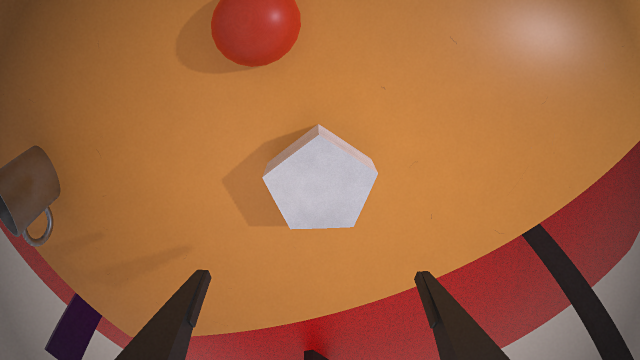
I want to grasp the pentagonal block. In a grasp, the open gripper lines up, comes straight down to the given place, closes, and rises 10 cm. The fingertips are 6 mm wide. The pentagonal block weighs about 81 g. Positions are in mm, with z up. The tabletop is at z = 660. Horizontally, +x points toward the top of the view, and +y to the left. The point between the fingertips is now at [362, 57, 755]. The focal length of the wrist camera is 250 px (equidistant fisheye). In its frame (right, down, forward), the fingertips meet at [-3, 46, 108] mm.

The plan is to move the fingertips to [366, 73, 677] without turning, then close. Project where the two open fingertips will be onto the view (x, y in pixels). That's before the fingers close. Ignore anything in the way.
[223, 183] and [360, 185]

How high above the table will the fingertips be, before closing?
17 mm

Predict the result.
A finger hits the pentagonal block on the way in.

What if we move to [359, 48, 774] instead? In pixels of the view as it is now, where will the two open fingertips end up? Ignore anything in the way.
[219, 311] and [441, 307]

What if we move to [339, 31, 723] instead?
[274, 259] and [427, 256]

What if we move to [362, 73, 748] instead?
[187, 260] and [380, 266]

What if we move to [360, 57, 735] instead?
[222, 248] and [403, 249]

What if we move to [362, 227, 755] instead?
[40, 238] and [111, 260]

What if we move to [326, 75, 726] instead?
[213, 272] and [361, 277]

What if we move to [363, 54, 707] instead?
[237, 212] and [395, 213]

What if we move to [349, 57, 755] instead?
[218, 289] and [408, 290]
